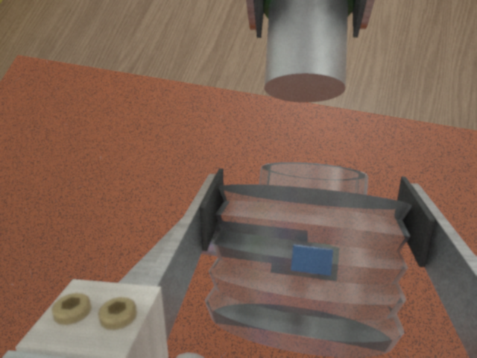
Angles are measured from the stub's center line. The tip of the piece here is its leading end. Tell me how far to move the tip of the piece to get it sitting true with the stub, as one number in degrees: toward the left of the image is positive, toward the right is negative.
3°
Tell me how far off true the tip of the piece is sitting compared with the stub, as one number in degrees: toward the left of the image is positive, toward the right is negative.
-3°
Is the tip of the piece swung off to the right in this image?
Yes.
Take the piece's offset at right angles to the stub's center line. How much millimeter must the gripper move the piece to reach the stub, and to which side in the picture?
4 mm to the left
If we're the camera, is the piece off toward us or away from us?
away from us
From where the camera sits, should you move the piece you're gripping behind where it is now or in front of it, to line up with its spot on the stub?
In front
